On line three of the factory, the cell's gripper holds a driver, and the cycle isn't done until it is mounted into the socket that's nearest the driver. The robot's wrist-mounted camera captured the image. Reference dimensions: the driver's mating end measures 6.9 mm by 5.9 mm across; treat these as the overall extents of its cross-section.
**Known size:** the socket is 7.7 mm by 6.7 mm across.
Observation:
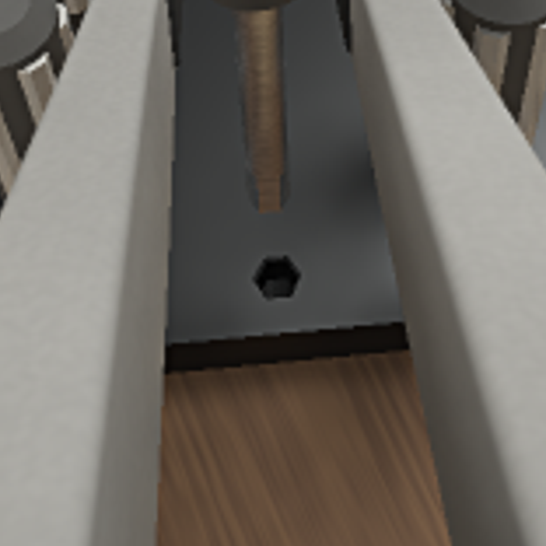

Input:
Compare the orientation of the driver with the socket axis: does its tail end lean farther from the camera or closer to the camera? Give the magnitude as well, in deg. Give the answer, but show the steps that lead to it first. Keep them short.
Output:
Tip at (269, 198)
30 mm back along its center line: (261, 77)
If it were straight, that would be at (260, 99)
The difference has a component of 22.5 px farther from the camera
At about 5.82 px/mm, that's 22.5 / 5.82 = 3.9 mm
Its tail end leans asin(3.9 / 30) = 7° that way, so its tip points closer to the camera
Answer: farther, 7°

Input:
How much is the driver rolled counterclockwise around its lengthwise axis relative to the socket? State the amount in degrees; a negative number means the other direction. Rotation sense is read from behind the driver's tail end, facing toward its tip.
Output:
0

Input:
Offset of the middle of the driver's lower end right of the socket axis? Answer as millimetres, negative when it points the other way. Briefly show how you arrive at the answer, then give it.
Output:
Tip at (269, 198), socket at (277, 277)
Gap along the axis ≈ 32.6 mm
Pushed straight in, it lands at (276, 283)
Its miss has a component of 1.1 px left
Scale that way ≈ 5.46 px/mm
Offset = 1.1 / 5.46 = 0.2 mm
Answer: -0.2

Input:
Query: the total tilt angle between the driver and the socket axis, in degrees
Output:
7°
